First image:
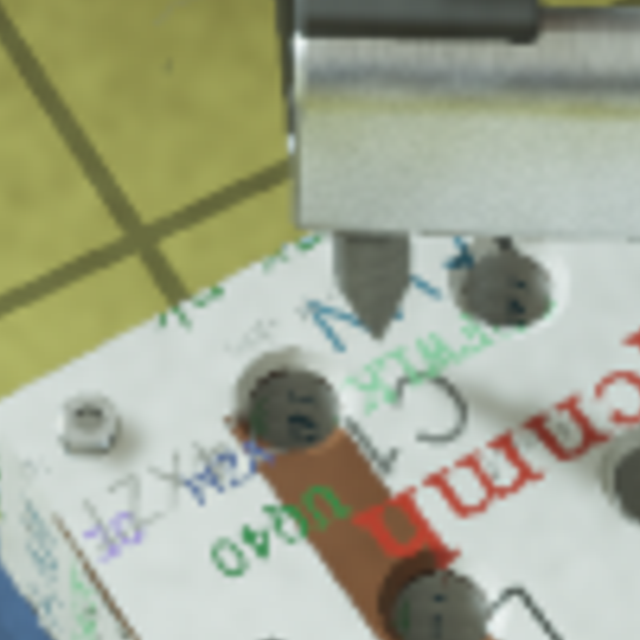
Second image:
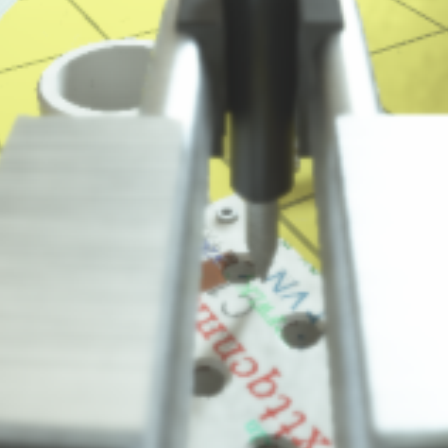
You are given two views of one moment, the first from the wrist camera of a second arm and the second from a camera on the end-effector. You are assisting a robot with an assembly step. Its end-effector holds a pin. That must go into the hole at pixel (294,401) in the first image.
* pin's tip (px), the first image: (378, 338)
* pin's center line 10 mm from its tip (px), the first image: (372, 265)
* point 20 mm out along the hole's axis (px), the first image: (298, 252)
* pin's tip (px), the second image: (262, 282)
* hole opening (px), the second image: (240, 268)
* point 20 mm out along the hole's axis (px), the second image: (238, 183)
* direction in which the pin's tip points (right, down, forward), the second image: [0.01, 0.91, 0.41]
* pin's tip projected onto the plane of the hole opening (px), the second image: (262, 291)
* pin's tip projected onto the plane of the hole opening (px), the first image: (377, 353)
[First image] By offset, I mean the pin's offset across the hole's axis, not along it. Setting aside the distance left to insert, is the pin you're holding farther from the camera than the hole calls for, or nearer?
Farther
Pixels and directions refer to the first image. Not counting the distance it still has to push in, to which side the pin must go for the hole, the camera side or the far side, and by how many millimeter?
To the camera side, 4 mm.
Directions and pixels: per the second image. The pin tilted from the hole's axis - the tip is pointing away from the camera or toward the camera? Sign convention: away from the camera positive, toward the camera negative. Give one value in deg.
-3.8
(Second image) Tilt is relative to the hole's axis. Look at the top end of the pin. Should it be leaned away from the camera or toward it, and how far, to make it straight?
Toward the camera, 3.8 degrees
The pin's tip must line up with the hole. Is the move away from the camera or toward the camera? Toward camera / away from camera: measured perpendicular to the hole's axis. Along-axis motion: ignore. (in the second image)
away
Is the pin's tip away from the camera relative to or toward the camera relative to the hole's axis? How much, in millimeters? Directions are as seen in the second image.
6 mm toward
